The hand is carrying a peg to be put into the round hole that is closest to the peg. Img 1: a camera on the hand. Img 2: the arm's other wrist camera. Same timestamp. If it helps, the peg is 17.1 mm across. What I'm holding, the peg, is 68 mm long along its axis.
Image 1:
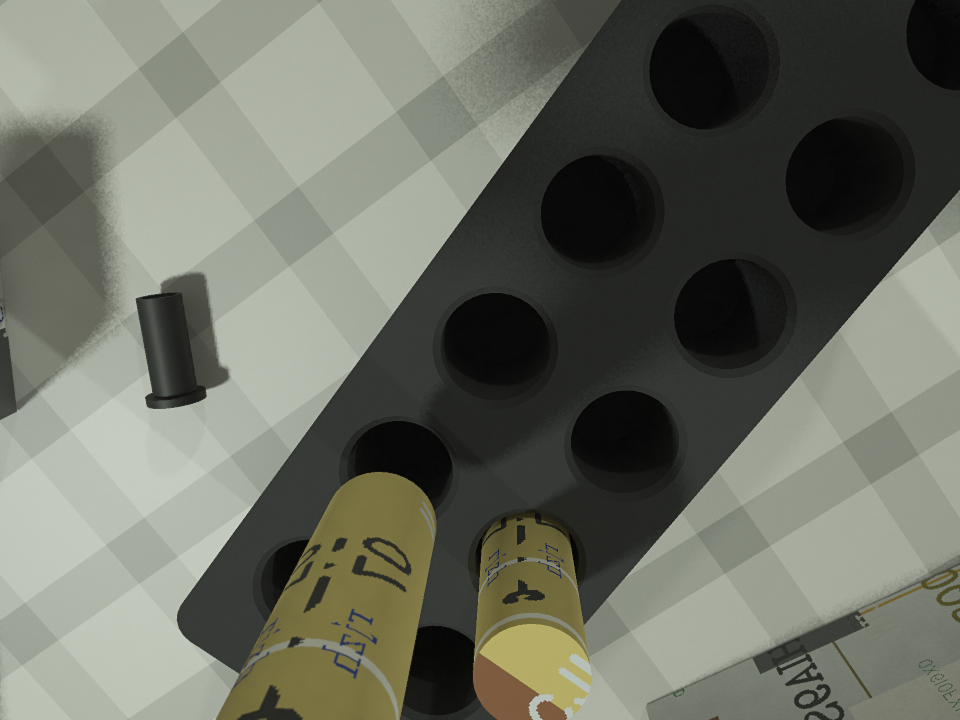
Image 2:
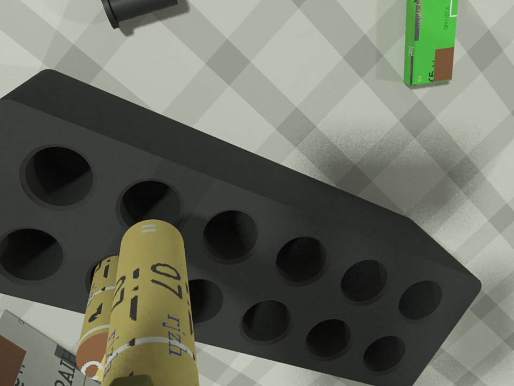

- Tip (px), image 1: [381, 524]
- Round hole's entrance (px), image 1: [399, 474]
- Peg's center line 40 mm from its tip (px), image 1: [328, 675]
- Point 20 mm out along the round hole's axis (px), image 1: [383, 518]
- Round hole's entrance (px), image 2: [150, 209]
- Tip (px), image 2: [152, 247]
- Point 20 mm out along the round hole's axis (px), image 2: [149, 239]
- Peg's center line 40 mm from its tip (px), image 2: [151, 347]
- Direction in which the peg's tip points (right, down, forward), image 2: [-0.20, -0.39, 0.90]
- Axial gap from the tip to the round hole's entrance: 24.1 mm
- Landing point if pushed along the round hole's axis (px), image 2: [153, 210]
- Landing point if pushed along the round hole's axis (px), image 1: [400, 470]
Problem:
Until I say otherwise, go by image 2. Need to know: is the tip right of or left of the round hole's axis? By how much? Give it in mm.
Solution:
Right, 0.8 mm
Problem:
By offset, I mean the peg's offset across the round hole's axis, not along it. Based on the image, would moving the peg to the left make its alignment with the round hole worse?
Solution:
No
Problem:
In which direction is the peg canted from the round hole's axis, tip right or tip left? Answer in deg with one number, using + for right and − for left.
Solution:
0
